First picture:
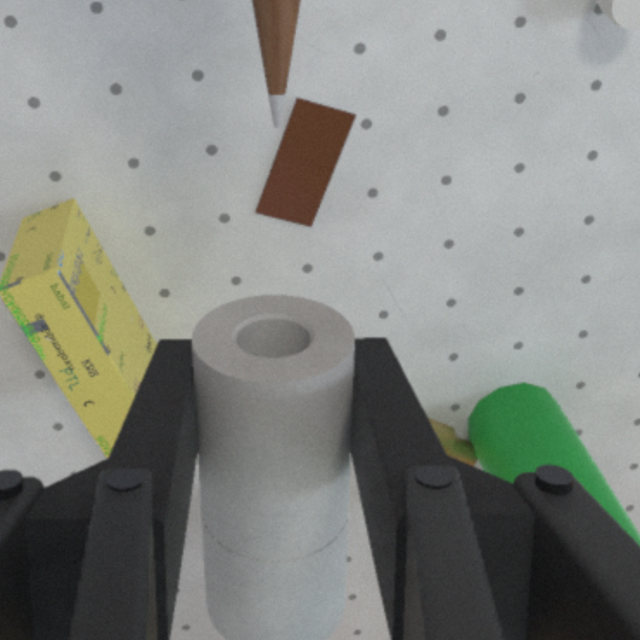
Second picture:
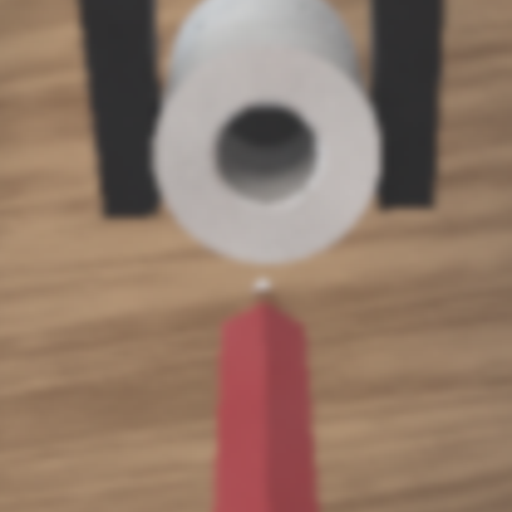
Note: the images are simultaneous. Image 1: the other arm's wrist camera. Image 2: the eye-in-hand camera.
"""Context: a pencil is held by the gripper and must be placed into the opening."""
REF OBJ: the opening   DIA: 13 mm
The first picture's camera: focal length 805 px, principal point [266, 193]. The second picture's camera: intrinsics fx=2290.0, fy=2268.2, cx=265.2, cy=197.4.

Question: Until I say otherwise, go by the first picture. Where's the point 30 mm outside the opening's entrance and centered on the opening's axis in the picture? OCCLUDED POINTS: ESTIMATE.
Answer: [271, 173]

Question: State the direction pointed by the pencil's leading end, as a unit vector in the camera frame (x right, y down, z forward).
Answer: [0.01, 0.93, 0.36]

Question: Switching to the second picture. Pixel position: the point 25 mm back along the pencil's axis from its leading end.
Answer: [263, 353]

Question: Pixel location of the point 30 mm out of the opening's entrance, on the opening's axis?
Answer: [269, 210]

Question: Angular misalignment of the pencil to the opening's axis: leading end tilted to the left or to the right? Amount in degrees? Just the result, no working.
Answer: 0 deg

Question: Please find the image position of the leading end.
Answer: [262, 284]

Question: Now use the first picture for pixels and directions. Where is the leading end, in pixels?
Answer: [276, 127]

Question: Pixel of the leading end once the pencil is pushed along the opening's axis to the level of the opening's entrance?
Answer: [278, 313]

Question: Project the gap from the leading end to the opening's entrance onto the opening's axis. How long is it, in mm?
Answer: 35.6 mm

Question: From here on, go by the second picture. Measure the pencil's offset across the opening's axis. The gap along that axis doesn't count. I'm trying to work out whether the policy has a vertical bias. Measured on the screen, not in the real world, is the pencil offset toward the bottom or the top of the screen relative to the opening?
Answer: Bottom

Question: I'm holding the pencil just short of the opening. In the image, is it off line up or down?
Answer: down

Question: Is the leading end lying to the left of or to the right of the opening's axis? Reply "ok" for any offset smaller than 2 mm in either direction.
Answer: ok

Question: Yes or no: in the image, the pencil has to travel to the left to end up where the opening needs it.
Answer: No

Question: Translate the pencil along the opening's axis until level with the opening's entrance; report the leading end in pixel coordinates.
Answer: [261, 210]

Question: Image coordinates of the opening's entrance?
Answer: [267, 155]

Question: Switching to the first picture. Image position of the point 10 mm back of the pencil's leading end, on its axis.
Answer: [276, 67]

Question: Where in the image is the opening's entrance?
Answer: [273, 334]

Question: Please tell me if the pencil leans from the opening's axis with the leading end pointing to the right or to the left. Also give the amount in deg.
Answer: 0 deg
